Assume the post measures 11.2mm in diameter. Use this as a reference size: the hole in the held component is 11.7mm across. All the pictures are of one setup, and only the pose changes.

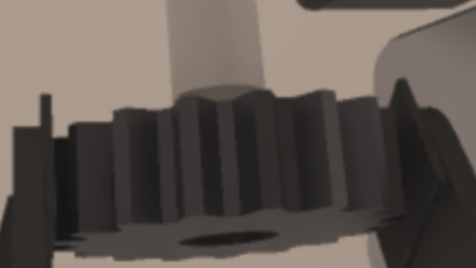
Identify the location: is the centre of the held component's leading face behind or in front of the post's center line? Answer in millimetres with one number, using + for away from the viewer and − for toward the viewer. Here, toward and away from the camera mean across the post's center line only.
0.0

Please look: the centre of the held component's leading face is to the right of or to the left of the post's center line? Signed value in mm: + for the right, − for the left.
0.0

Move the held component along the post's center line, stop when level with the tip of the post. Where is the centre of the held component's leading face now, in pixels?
(219, 97)

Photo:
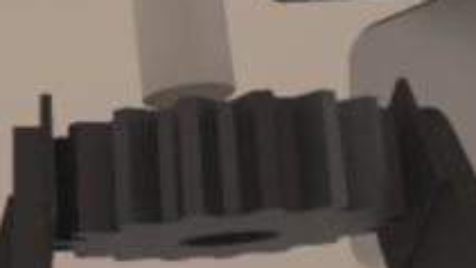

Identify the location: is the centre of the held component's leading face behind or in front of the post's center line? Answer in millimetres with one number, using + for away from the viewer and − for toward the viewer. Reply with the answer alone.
0.7

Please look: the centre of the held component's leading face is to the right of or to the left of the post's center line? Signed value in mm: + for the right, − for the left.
3.2

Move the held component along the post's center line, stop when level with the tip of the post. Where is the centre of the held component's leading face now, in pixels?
(216, 94)

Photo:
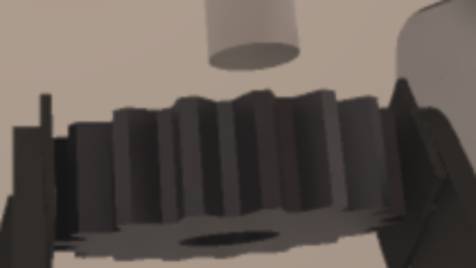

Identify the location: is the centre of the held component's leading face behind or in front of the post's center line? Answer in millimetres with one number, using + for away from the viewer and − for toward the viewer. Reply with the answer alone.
-1.1

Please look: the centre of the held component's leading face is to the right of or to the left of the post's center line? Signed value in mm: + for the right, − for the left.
-4.5

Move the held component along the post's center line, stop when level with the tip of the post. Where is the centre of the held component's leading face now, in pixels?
(216, 58)

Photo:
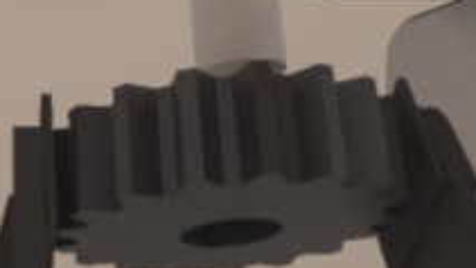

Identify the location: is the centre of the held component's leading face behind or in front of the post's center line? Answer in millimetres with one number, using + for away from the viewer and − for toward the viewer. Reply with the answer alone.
-1.9

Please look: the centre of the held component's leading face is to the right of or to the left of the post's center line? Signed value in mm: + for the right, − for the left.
-2.9

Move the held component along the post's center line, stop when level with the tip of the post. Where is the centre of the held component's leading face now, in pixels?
(217, 70)

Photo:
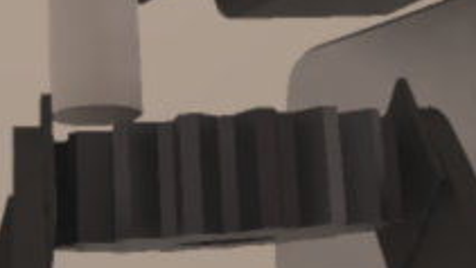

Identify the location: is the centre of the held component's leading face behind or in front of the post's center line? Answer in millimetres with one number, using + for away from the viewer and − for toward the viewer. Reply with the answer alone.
-1.5

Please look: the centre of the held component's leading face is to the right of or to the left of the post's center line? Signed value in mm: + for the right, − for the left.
14.7

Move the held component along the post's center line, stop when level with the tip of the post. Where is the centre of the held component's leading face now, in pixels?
(219, 105)

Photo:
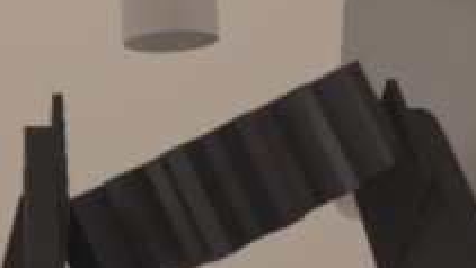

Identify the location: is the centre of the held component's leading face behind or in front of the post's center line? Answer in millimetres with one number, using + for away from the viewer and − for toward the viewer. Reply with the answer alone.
4.6

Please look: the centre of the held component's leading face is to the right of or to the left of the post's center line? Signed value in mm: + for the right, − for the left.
3.1

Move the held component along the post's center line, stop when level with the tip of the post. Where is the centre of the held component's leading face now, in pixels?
(197, 48)

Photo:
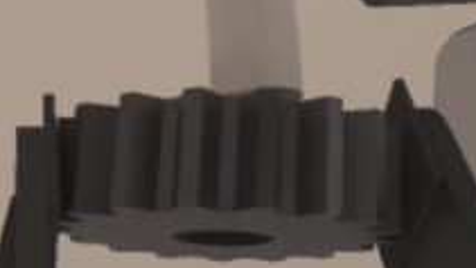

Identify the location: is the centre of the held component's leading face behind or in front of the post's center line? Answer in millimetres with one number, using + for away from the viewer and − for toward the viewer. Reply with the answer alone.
-1.4

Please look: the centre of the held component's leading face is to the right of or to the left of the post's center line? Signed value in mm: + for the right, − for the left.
-3.7

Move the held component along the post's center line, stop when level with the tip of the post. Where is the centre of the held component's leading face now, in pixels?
(226, 99)

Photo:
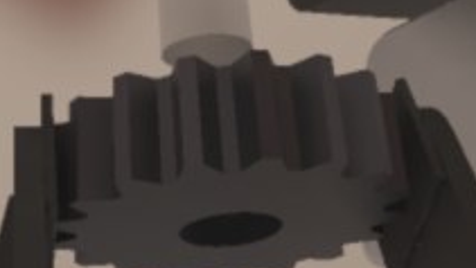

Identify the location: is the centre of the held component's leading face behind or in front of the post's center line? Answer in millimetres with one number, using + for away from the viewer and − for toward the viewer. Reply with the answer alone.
1.4

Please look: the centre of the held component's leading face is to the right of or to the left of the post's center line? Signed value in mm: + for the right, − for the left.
1.1

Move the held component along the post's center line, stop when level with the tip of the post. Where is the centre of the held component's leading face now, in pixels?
(216, 56)
